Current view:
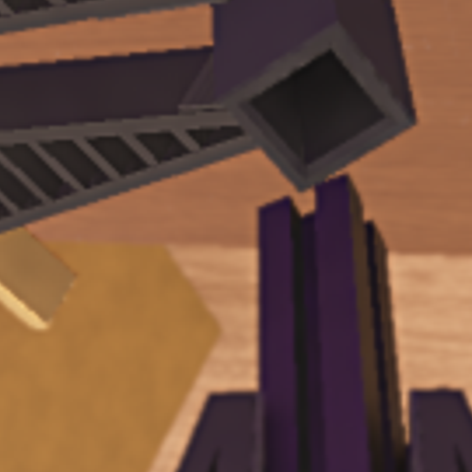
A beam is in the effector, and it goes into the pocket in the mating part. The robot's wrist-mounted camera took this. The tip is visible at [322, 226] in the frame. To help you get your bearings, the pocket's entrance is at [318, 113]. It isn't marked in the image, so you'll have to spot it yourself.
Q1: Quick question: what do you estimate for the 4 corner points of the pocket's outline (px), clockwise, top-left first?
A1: [248, 105], [331, 52], [387, 122], [306, 171]
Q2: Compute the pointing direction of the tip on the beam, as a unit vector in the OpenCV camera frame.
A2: [-0.05, -0.70, 0.71]
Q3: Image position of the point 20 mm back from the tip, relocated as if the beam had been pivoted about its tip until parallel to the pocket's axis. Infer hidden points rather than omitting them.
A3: [338, 360]
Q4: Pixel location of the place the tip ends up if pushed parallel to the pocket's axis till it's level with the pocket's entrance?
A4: [315, 167]
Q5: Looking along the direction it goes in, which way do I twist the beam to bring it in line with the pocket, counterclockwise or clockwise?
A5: Twist it 10° counterclockwise.
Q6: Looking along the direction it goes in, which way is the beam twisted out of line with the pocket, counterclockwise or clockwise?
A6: It's twisted 10° clockwise out of line.
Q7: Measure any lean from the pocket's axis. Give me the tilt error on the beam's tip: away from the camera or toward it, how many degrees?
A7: Away from the camera, 2°
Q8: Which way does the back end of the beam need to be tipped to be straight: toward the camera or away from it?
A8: The back end needs to be tipped away from the camera.
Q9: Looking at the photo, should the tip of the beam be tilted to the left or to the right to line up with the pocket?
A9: To the left.
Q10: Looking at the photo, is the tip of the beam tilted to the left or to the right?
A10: To the right.
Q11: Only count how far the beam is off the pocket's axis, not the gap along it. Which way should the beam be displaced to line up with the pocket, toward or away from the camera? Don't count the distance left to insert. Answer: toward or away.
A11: toward
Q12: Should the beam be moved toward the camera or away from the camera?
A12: toward the camera
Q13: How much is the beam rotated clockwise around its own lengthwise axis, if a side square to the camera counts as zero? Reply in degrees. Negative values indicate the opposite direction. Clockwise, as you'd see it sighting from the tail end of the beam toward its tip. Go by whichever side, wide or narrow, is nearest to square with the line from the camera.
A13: -22
